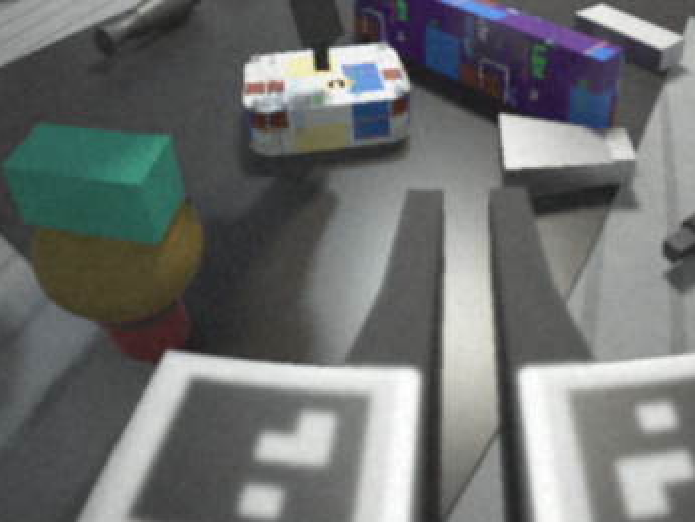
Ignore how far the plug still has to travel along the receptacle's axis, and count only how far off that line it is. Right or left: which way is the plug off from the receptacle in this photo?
It's off to the left.
